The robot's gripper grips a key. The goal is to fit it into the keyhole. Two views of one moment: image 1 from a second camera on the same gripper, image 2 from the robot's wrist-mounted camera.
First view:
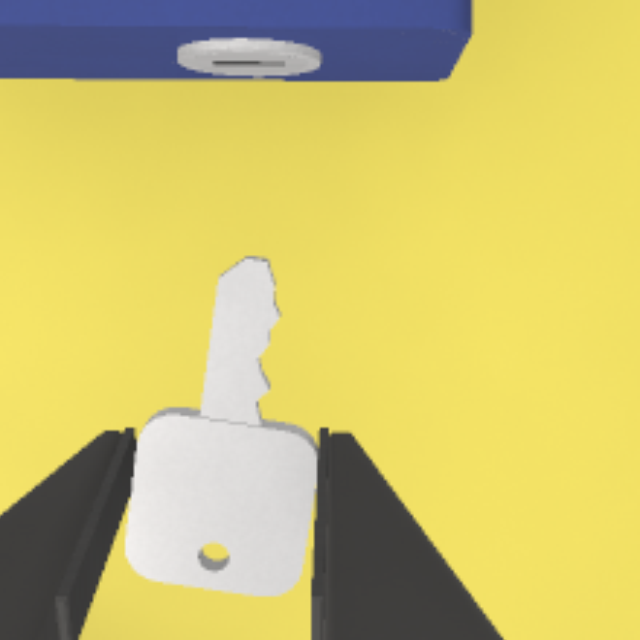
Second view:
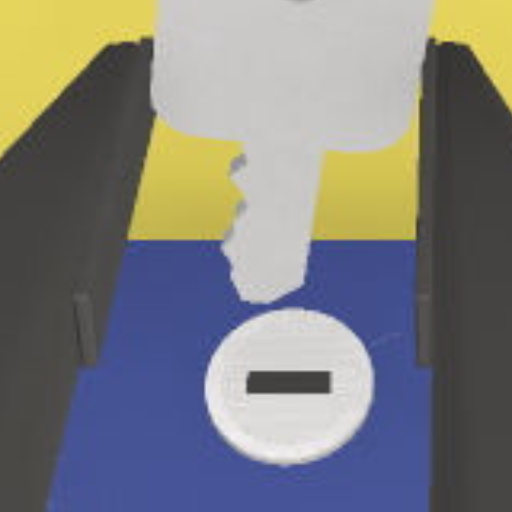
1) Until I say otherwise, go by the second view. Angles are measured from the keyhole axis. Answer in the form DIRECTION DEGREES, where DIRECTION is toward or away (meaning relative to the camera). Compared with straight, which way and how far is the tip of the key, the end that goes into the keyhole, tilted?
toward 11
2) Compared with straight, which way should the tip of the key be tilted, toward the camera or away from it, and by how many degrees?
Away from the camera, 11°
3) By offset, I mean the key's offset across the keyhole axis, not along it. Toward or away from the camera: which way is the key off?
Toward the camera
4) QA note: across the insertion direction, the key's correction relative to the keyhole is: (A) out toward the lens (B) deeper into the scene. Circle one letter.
B
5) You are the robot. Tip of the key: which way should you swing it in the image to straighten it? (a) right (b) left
a
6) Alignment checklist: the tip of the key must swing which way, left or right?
right
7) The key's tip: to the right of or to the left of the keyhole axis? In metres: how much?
0.0020 m left
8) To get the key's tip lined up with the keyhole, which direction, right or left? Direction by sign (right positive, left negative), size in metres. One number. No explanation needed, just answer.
0.0020
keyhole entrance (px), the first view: (249, 63)
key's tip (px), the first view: (257, 258)
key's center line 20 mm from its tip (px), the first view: (235, 412)
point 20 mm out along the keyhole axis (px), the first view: (249, 223)
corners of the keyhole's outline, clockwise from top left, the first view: (212, 61), (285, 61), (286, 65), (214, 65)
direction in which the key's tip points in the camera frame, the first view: [0.16, -0.96, -0.22]
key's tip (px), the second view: (256, 294)
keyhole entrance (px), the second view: (289, 382)
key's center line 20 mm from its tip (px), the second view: (276, 140)
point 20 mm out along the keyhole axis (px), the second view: (276, 283)
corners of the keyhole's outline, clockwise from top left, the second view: (247, 371), (332, 371), (331, 393), (246, 393)
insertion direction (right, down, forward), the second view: [0.00, 0.66, 0.75]
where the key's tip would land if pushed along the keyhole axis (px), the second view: (274, 415)
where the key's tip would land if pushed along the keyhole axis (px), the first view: (257, 57)
